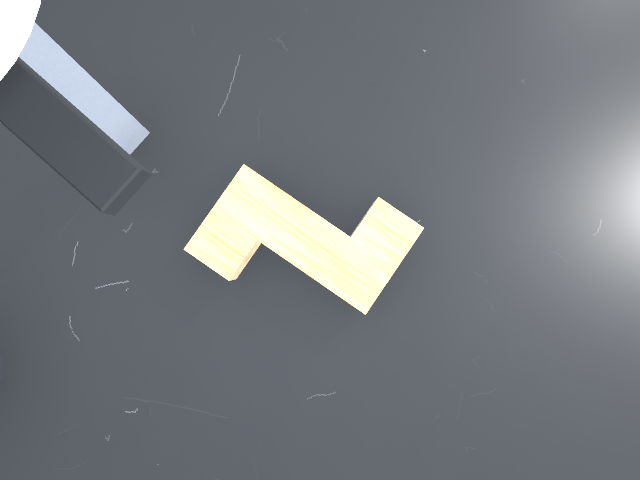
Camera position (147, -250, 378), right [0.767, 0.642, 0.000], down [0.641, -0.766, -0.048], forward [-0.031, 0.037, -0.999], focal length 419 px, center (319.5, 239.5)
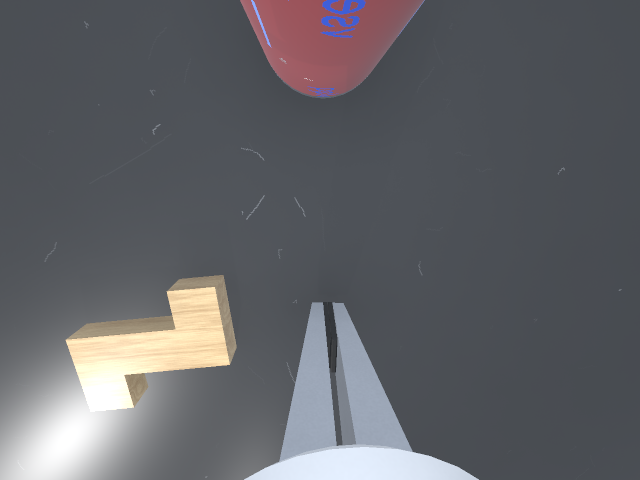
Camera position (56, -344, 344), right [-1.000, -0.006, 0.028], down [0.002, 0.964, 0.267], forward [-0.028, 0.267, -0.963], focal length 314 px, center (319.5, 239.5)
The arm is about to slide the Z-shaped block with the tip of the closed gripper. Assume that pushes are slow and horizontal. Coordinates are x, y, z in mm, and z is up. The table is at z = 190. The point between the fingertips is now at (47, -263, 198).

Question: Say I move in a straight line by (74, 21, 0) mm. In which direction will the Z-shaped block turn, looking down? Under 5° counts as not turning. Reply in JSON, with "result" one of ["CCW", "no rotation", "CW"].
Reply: {"result": "CW"}

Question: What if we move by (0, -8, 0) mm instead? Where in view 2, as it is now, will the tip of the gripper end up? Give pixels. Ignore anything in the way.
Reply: (327, 301)

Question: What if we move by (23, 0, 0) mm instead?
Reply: (283, 316)

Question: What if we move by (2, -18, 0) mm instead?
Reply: (323, 282)

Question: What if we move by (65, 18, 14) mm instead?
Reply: (194, 364)

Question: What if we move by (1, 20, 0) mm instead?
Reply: (325, 348)

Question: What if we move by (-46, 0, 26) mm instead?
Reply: (434, 344)
